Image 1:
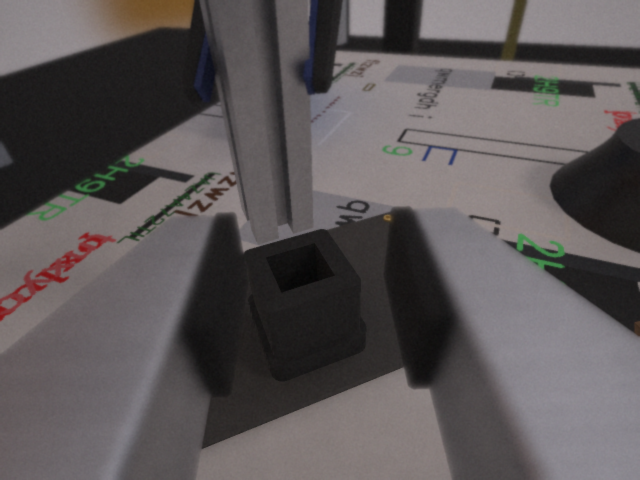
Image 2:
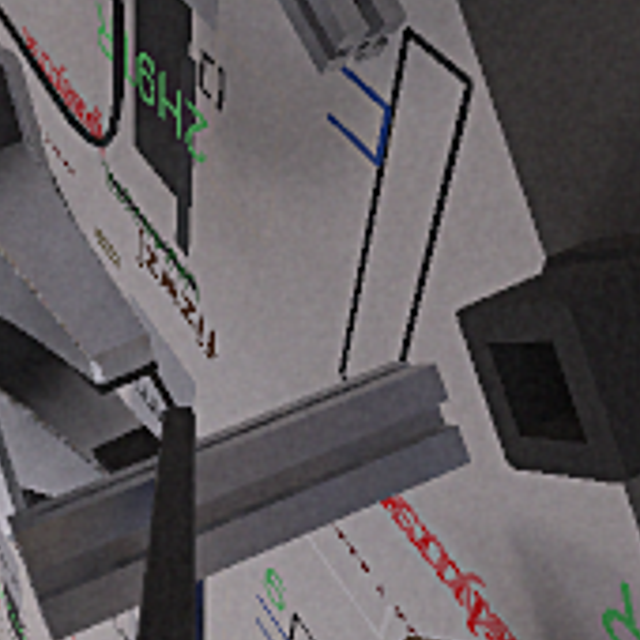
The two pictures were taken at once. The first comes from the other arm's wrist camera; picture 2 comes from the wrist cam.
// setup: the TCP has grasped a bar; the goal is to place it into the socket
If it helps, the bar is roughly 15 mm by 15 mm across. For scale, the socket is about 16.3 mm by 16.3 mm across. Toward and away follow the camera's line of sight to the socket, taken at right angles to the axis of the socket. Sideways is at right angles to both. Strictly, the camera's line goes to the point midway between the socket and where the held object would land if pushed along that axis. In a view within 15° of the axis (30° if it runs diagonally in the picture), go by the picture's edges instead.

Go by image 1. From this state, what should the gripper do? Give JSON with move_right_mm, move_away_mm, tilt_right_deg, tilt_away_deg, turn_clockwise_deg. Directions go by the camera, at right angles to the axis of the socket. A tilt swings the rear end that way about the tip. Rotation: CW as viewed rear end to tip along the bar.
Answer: {"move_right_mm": 4.5, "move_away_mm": 0.5, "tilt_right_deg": -2, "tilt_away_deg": 8, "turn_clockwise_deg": 2}

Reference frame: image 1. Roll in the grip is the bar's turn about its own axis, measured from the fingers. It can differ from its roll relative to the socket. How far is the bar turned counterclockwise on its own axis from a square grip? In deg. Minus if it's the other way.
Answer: 31

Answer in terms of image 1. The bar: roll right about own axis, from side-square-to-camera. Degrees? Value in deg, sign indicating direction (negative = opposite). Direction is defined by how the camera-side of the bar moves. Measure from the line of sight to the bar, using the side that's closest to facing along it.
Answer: 15
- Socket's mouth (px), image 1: (299, 266)
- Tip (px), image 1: (276, 217)
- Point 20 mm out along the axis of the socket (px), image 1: (292, 211)
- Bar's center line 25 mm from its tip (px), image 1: (266, 134)
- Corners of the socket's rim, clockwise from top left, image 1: (265, 257), (314, 243), (335, 275), (281, 292)
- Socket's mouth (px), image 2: (535, 391)
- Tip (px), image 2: (431, 409)
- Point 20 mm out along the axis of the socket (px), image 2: (434, 440)
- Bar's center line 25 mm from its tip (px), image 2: (281, 471)
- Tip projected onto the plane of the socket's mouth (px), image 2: (528, 363)
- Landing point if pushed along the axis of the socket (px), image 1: (284, 269)
